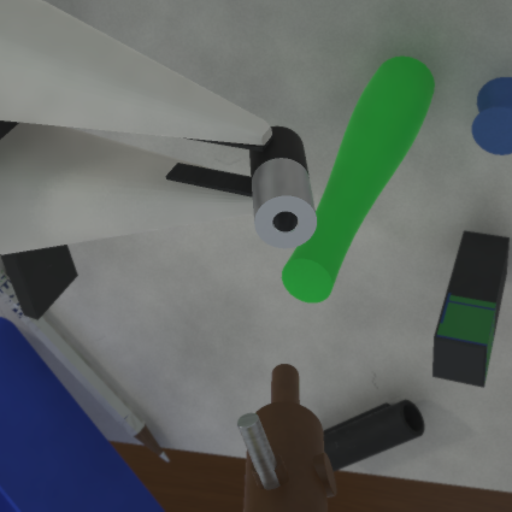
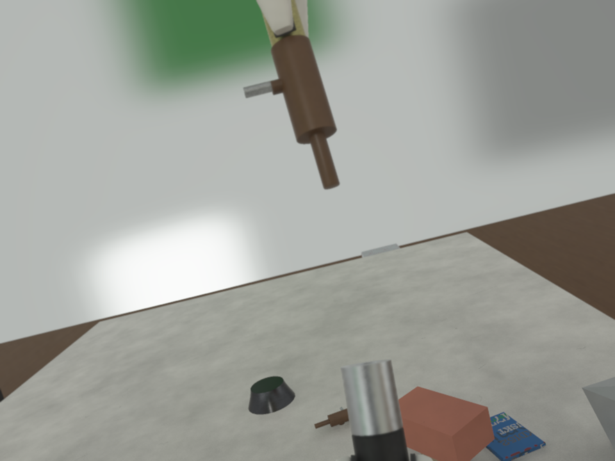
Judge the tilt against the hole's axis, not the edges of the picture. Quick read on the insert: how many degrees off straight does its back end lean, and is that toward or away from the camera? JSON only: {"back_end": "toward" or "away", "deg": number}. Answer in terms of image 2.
{"back_end": "toward", "deg": 3}
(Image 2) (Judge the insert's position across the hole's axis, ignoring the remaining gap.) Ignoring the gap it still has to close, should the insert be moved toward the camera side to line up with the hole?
No
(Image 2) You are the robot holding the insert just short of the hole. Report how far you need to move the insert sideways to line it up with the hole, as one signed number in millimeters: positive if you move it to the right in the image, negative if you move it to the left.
+0.7 mm
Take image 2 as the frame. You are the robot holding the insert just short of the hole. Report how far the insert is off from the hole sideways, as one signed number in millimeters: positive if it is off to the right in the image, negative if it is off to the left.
-0.7 mm
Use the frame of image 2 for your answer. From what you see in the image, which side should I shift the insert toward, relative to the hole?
The right
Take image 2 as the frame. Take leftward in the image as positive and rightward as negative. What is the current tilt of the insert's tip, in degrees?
-7°
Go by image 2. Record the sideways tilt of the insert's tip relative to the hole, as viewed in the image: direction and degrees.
Right, 7°
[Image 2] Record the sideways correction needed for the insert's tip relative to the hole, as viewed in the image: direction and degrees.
Left, 7°
